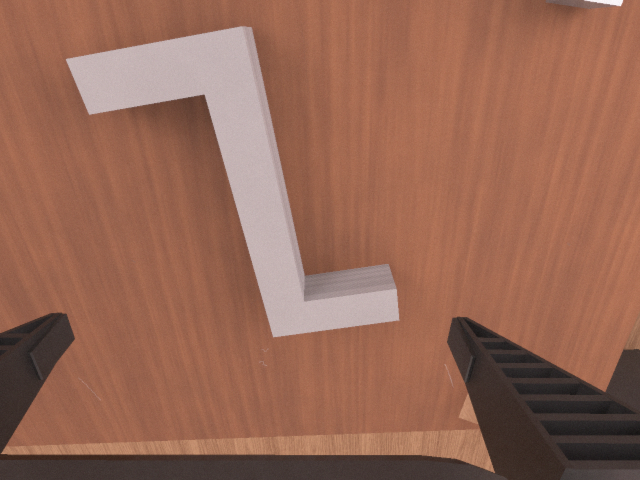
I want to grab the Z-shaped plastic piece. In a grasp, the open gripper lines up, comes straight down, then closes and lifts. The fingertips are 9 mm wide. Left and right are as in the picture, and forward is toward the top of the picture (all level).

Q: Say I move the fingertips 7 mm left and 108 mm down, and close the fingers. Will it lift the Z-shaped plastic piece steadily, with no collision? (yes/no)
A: yes

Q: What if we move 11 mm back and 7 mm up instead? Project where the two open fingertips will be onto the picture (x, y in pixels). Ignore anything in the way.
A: [69, 374] and [451, 377]

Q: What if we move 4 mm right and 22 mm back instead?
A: [104, 382] and [450, 384]
